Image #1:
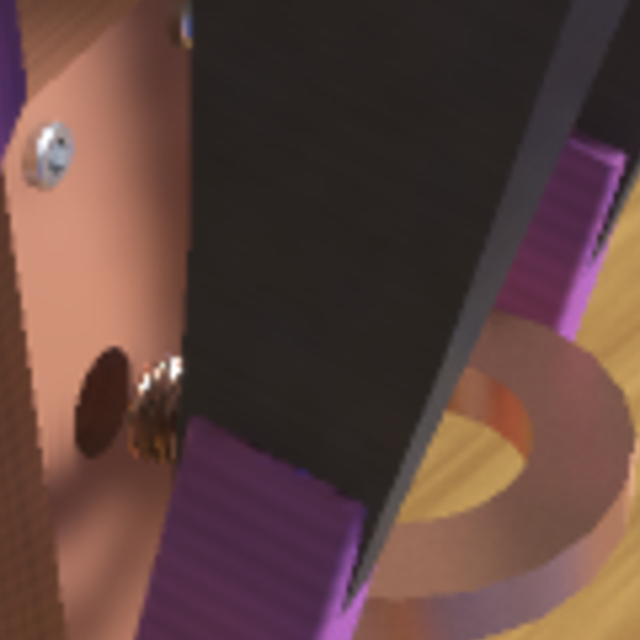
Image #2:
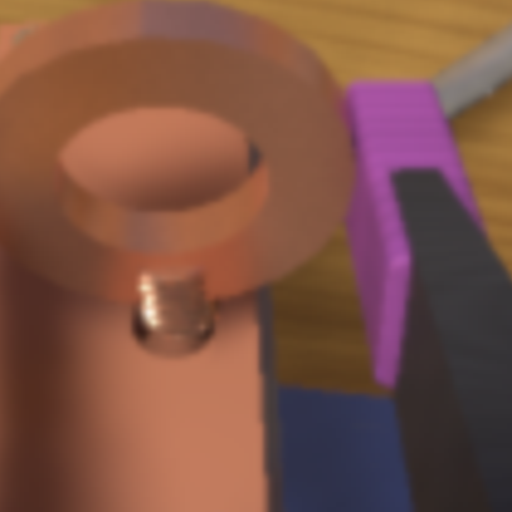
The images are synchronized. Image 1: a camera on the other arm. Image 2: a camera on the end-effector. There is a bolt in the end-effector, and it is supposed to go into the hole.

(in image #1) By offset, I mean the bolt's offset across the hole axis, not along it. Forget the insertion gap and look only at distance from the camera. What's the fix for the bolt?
Move it away from the camera.
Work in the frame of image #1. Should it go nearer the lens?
No
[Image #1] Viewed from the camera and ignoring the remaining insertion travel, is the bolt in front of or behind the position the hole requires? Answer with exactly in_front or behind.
in_front
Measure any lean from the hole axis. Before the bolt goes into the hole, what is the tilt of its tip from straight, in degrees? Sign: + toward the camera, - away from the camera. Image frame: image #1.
+3.3°
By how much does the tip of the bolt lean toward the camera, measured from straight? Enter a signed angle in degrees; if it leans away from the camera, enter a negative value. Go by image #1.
3.3°
